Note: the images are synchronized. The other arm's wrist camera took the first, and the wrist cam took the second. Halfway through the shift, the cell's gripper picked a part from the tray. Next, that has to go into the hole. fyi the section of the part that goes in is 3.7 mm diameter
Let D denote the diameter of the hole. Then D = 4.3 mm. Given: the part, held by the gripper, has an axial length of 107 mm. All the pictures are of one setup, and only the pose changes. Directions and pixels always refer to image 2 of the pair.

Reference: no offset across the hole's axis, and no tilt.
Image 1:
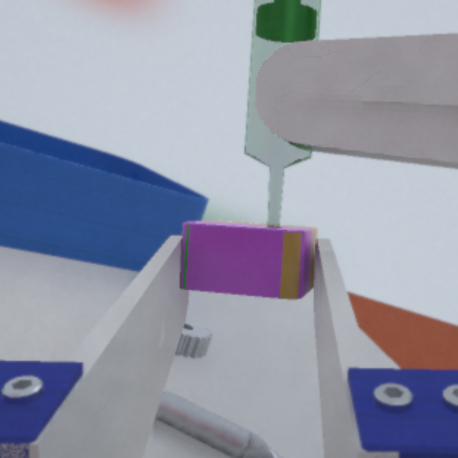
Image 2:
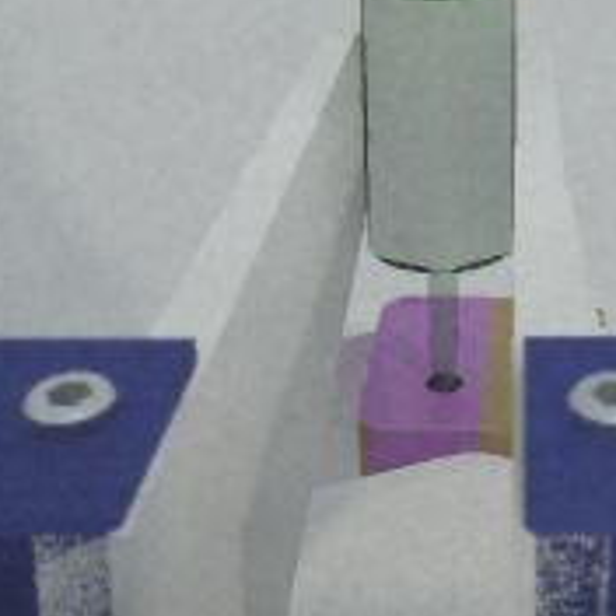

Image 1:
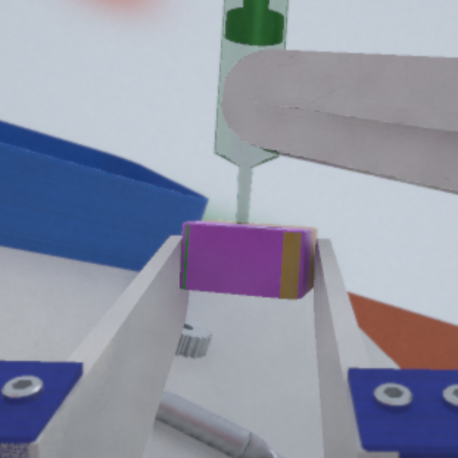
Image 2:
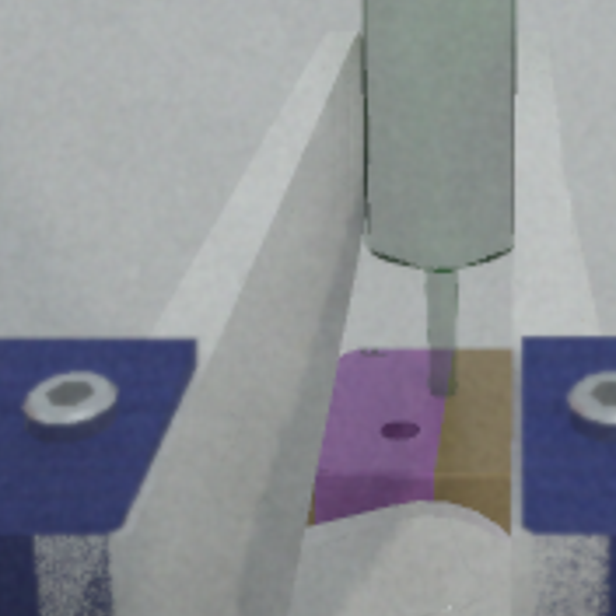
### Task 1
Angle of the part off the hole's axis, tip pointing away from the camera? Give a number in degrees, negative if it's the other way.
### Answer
0.0
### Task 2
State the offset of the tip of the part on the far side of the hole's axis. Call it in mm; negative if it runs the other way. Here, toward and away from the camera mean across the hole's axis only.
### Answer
8.6
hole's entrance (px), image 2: [399, 430]

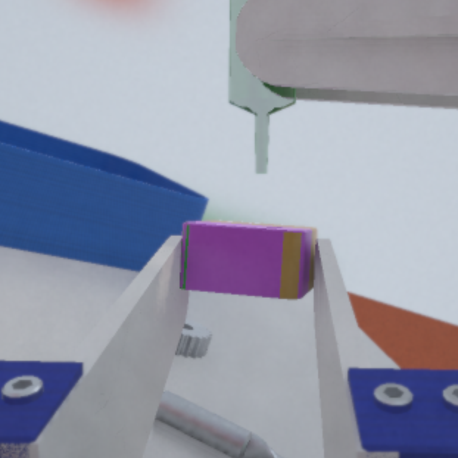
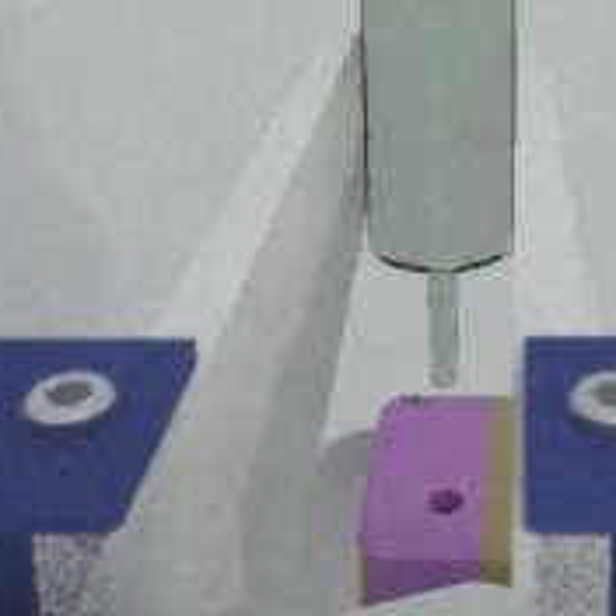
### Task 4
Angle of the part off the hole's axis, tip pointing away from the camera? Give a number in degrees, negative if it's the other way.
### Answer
-2.9
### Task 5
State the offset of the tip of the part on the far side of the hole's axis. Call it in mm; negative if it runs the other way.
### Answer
3.9
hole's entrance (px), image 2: [445, 502]
